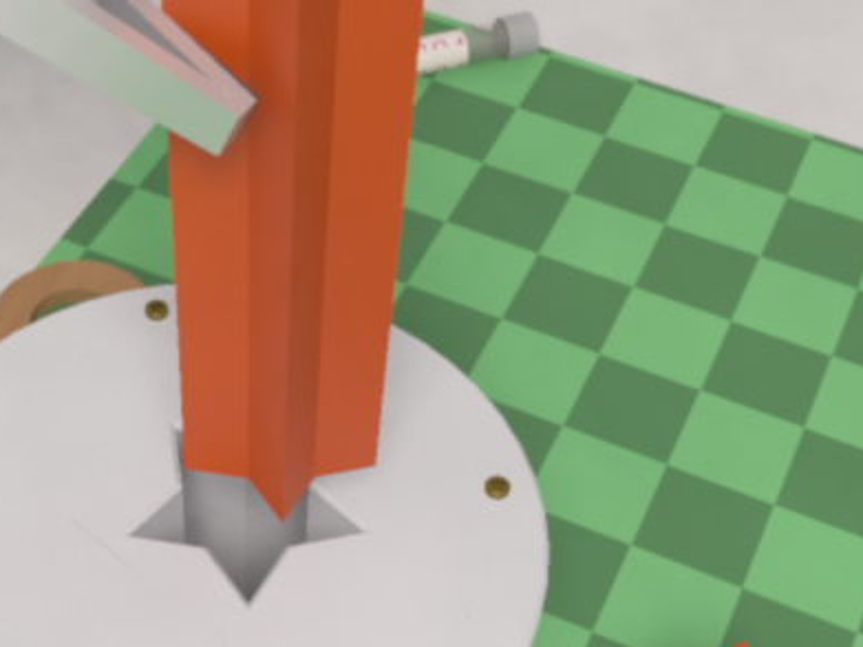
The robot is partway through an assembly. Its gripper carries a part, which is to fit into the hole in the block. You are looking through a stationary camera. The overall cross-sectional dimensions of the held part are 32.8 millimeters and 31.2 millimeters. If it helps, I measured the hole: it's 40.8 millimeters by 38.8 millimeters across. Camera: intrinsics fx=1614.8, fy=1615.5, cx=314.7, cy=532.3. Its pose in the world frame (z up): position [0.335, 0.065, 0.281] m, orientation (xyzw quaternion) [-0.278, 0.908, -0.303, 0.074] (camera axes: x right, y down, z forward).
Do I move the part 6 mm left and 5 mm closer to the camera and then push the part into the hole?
Yes. It's already straight, so go ahead.

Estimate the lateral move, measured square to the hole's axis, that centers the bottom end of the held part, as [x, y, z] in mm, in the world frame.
[1.8, 7.5, 0.0]

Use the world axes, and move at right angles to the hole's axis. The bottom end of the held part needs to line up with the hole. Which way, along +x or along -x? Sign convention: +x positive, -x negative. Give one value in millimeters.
2

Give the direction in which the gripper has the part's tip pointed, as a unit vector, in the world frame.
[0.00, 0.00, -1.00]

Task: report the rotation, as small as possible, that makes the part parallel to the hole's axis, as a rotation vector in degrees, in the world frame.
[0, 0, 0]

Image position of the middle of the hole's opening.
(246, 499)

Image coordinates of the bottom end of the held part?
(279, 445)

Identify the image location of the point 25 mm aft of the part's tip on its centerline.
(281, 347)

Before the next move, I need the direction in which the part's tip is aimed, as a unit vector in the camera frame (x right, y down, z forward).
[-0.03, 0.59, 0.81]

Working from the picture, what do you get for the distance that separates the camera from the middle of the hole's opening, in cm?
28.3 cm

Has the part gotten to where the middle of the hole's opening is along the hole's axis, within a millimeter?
No

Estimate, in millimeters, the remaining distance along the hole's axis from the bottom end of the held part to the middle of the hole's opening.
9 mm

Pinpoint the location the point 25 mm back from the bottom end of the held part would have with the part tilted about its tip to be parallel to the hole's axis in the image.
(281, 346)

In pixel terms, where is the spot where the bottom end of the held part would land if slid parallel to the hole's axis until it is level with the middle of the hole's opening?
(278, 476)

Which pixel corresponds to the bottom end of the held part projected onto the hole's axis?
(246, 468)
